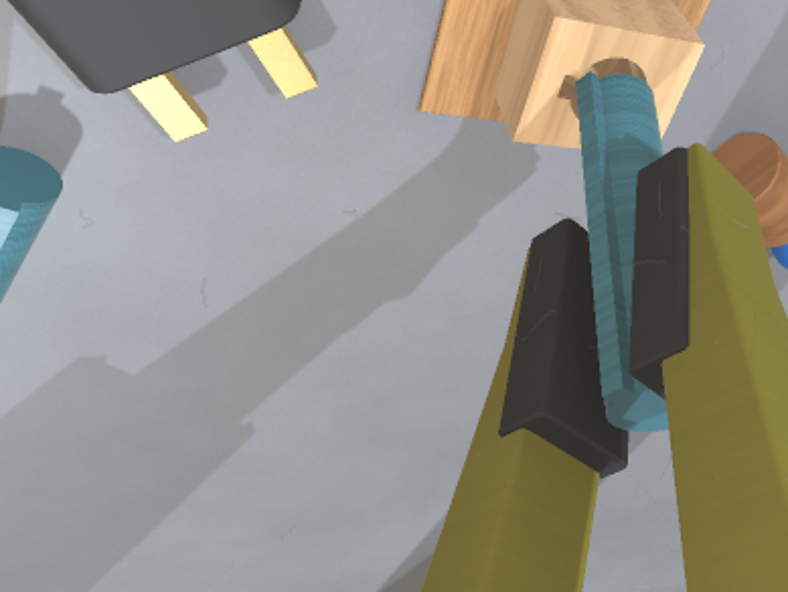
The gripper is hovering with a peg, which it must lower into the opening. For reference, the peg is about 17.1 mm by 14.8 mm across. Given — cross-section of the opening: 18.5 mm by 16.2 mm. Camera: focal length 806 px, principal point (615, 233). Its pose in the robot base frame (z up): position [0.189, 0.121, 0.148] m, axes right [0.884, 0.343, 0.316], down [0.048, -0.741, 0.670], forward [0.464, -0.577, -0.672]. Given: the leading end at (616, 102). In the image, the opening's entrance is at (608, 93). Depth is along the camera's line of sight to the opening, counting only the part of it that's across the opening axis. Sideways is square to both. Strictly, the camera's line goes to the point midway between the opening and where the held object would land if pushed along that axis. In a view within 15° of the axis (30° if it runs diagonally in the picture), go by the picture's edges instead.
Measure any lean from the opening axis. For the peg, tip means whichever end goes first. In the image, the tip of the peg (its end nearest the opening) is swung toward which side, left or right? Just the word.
right
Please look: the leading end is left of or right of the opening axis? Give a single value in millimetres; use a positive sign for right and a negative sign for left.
0.5
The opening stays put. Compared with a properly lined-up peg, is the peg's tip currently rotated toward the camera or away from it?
The tip is rotated 2° toward the camera.
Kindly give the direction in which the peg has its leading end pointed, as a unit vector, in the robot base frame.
[0.16, 0.21, -0.96]
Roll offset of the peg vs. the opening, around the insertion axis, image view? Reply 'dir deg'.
cw 26
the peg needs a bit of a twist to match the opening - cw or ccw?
ccw
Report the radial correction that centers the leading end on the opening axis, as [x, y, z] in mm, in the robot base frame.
[0.0, -0.6, 0.0]
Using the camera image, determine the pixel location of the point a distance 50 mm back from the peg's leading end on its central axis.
(644, 323)
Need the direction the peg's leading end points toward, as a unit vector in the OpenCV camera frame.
[-0.09, -0.79, 0.60]
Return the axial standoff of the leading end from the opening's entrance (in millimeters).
4.3 mm
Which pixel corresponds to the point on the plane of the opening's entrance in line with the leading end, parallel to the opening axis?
(610, 90)
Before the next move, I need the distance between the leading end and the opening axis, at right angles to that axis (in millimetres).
0.6 mm
